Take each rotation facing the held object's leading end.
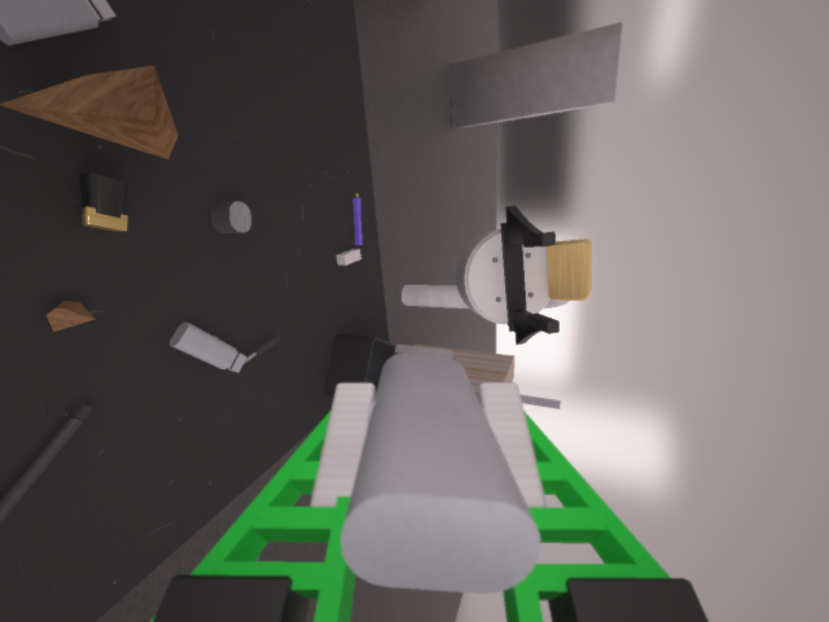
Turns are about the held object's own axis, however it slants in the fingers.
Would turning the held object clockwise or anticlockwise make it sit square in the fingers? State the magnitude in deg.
7° clockwise
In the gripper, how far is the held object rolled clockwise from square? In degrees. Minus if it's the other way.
-7
